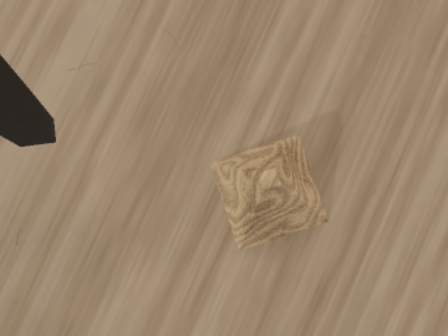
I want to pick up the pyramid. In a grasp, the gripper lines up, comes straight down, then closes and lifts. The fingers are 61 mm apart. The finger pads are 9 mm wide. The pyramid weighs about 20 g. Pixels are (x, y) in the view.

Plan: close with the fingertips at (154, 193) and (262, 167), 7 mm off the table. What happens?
A finger hits the pyramid on the way in.
